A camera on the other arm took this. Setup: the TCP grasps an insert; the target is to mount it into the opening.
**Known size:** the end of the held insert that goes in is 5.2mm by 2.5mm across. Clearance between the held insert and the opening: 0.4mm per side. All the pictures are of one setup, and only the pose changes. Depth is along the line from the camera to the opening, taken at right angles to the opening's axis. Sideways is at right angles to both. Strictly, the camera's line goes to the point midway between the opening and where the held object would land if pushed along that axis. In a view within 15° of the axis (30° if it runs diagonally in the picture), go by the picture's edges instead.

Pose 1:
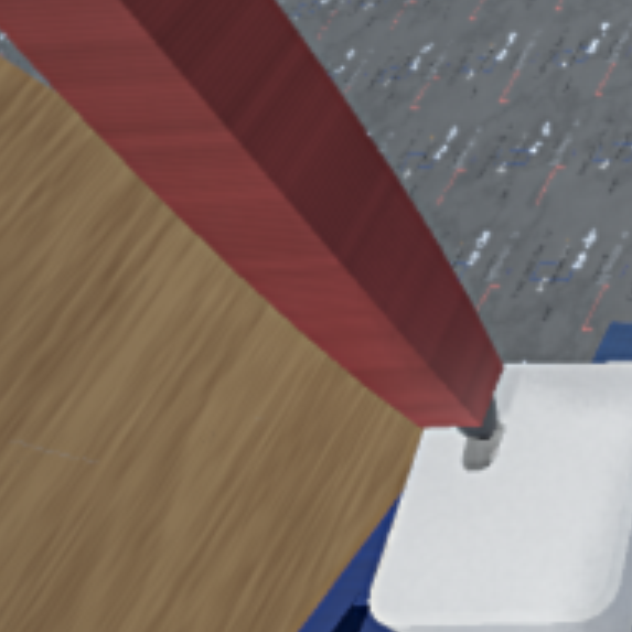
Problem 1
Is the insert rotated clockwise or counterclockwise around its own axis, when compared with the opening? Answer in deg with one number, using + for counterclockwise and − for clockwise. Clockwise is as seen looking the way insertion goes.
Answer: -0.9

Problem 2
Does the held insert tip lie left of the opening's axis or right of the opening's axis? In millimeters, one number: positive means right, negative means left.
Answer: 1.3

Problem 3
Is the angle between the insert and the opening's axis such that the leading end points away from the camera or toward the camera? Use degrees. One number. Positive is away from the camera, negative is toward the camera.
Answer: -7.4

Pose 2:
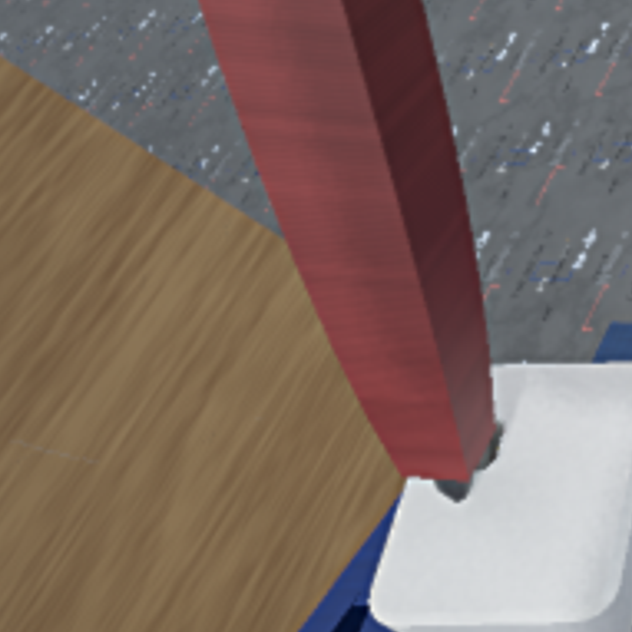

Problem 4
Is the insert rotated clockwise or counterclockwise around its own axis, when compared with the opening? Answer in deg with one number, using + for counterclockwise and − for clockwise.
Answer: 0.9

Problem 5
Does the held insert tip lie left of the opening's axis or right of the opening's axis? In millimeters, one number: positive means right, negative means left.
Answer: -4.2

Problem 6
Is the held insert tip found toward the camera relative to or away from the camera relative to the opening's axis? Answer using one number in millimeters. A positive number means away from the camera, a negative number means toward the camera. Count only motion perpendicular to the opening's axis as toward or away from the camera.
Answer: -3.9

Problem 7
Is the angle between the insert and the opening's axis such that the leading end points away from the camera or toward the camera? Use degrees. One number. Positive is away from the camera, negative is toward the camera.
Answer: -7.4

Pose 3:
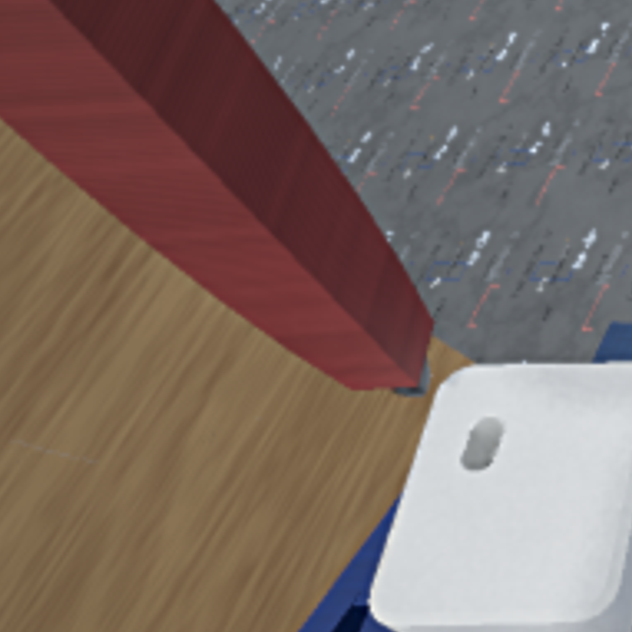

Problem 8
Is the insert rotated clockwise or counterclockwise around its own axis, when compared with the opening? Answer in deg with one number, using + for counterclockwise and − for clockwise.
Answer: 4.2

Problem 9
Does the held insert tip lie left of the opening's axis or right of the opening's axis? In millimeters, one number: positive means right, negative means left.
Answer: -0.4

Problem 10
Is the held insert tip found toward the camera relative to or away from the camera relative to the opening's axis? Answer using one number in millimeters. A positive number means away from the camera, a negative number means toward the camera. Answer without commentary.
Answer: 4.0

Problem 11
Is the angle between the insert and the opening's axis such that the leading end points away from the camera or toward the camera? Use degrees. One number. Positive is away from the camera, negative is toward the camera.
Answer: 0.0

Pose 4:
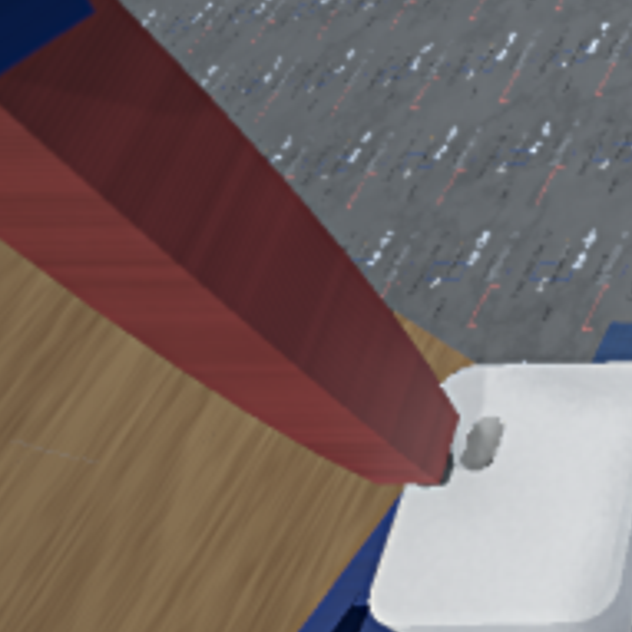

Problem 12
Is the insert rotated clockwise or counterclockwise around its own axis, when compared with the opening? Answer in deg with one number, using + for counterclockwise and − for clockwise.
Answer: -0.7

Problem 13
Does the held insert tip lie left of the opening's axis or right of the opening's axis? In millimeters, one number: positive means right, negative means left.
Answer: -4.1

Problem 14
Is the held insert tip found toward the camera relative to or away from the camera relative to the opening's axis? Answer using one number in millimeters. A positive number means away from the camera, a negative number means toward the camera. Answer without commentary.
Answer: -0.2

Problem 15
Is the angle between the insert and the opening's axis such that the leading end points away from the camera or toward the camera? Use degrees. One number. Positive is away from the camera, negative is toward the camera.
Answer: 1.5

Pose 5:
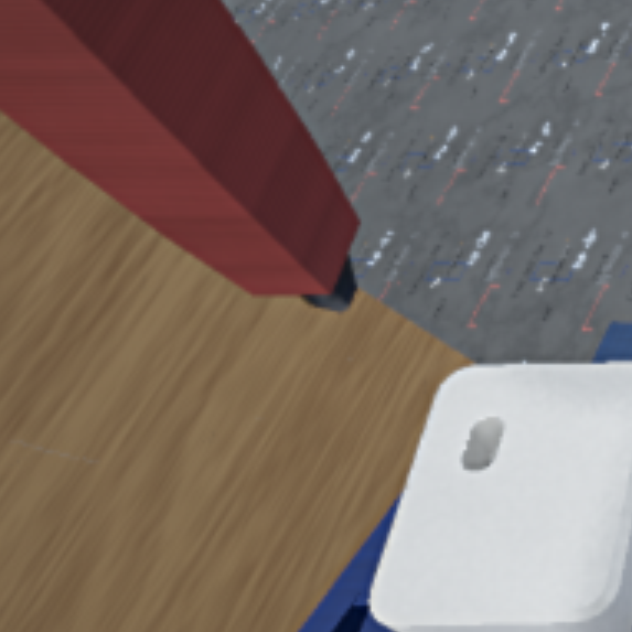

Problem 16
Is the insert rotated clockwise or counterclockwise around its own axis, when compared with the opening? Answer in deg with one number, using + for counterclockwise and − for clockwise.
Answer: 0.0

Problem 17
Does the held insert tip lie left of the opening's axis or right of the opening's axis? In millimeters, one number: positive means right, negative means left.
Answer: -0.1

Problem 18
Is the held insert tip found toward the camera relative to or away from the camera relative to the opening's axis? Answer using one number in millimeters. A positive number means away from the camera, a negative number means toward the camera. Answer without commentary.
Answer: -0.1

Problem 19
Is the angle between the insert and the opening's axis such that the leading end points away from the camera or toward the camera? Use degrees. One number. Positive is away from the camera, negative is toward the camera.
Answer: 0.2

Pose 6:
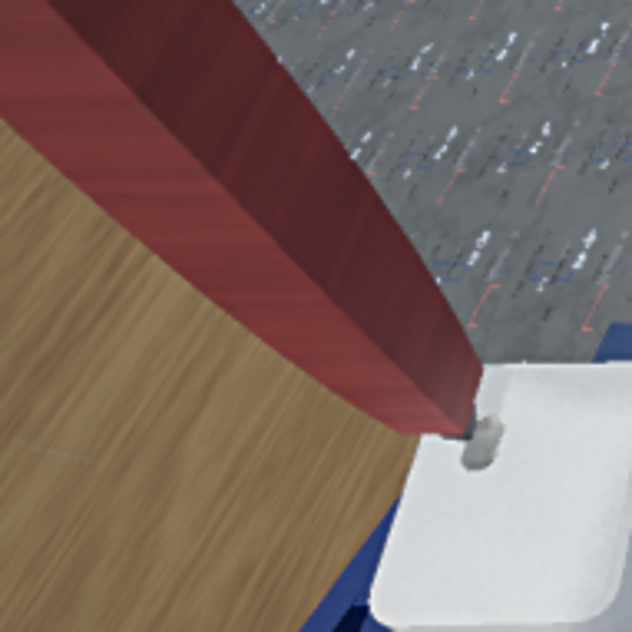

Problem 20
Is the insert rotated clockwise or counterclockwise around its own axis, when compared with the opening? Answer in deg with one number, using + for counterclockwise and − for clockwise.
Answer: 0.0

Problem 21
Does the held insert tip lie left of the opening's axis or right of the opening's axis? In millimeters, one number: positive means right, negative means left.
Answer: 0.0

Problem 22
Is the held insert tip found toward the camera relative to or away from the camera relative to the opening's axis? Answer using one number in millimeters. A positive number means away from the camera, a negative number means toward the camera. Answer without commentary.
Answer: 0.0

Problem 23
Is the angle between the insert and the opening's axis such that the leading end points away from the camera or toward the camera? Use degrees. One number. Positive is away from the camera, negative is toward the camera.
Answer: 0.0

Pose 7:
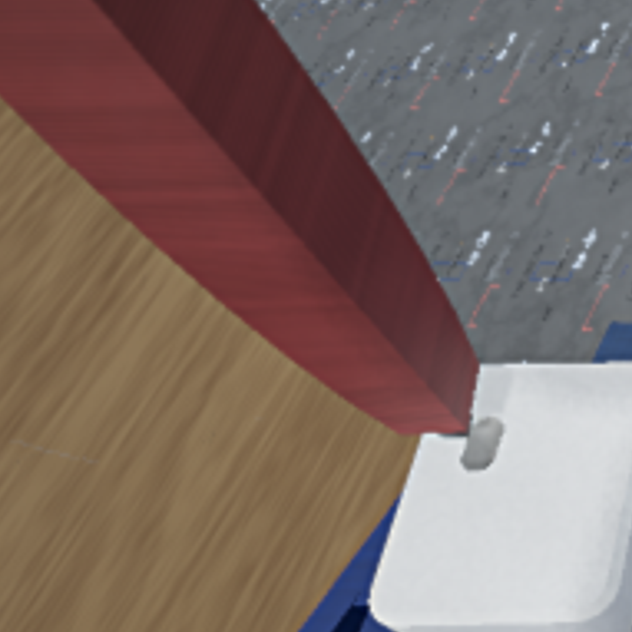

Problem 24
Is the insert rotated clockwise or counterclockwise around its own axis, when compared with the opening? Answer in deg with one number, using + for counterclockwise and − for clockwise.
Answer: 4.5

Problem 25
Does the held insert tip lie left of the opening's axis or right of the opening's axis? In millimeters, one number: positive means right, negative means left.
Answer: -0.1

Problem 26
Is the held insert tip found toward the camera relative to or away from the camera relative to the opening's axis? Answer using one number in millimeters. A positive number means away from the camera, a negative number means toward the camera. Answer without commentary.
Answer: -0.1

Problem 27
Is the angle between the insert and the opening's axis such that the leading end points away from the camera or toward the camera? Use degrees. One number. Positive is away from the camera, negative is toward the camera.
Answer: 3.8

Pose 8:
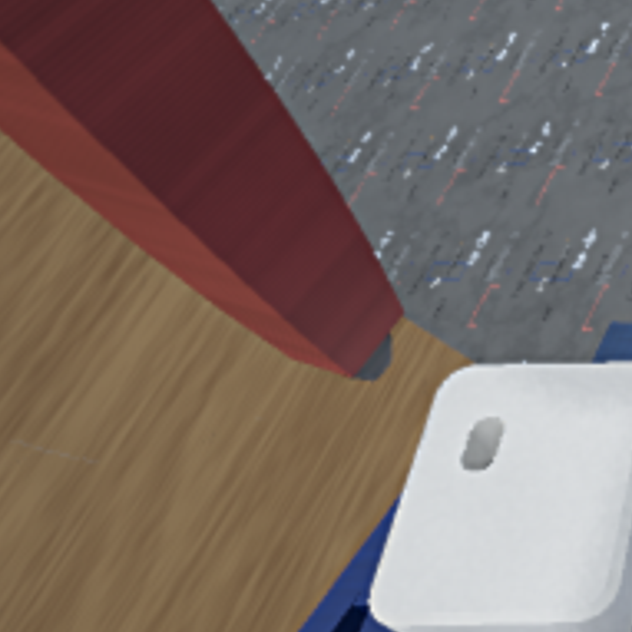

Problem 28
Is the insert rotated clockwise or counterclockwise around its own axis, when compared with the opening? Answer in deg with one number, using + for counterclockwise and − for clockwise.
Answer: -18.4

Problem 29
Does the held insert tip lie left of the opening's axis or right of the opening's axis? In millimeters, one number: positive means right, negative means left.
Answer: -1.9
